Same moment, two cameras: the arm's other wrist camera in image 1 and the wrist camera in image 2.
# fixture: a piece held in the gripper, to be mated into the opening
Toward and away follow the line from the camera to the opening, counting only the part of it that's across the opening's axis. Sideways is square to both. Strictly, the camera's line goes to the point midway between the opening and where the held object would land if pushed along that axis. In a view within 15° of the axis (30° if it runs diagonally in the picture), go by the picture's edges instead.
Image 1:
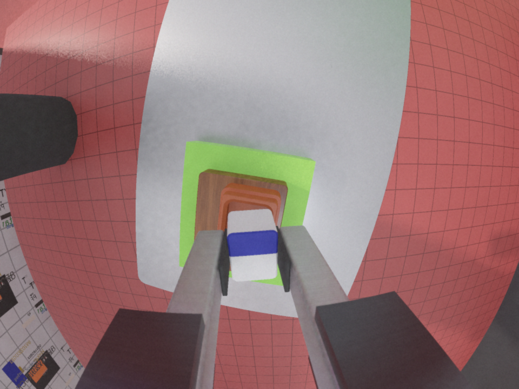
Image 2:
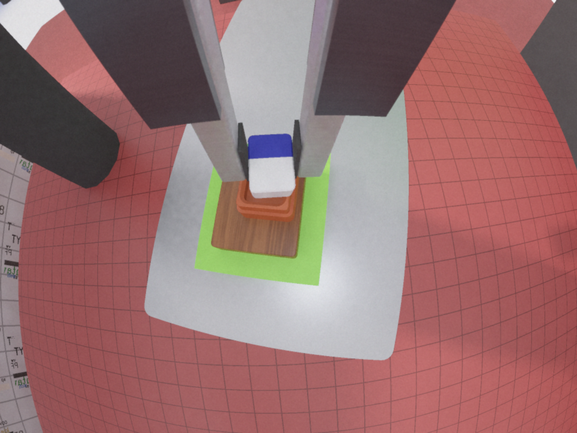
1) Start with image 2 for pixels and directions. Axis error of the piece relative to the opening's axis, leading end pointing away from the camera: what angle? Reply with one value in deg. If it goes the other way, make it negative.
13
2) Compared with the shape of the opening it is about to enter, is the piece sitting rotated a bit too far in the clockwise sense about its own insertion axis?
No
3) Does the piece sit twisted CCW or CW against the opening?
It sits twisted 11° CCW.
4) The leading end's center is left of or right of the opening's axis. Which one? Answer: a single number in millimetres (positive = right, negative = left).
4
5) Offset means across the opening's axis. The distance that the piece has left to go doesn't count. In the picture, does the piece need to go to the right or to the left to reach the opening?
It needs to go to the left.
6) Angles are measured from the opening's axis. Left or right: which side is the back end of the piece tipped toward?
Right
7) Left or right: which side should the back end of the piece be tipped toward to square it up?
Left
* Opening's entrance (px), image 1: [245, 231]
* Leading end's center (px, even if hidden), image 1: [250, 233]
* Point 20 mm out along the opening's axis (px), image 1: [240, 247]
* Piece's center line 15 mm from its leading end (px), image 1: [252, 251]
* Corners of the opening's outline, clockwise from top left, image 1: [227, 201], [270, 208], [261, 258], [221, 251]
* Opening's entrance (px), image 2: [265, 176]
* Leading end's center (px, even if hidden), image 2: [270, 171]
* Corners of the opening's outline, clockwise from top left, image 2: [250, 152], [288, 154], [282, 203], [242, 200]
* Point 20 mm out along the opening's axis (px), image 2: [259, 162]
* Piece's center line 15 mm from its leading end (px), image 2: [271, 164]
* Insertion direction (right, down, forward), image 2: [0.09, 0.24, 0.97]
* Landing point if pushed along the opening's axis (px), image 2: [272, 174]
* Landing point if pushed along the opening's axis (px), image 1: [251, 230]
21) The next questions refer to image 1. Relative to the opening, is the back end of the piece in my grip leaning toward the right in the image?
Yes
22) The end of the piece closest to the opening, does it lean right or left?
It leans left.
